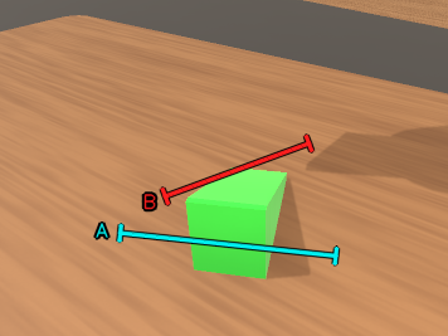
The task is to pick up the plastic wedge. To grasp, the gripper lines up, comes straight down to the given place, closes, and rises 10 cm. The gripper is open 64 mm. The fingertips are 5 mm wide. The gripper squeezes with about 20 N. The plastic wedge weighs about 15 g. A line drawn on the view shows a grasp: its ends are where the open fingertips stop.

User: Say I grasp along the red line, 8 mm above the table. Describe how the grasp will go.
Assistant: A finger catches its edge, and pushes it aside.
